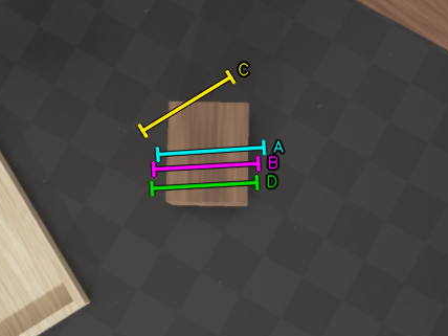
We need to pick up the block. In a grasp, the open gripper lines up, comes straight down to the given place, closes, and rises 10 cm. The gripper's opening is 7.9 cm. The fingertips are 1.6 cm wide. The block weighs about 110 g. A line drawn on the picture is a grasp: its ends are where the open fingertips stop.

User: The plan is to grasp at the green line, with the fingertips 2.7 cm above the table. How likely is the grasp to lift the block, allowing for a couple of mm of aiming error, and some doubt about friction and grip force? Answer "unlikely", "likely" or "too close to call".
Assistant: likely
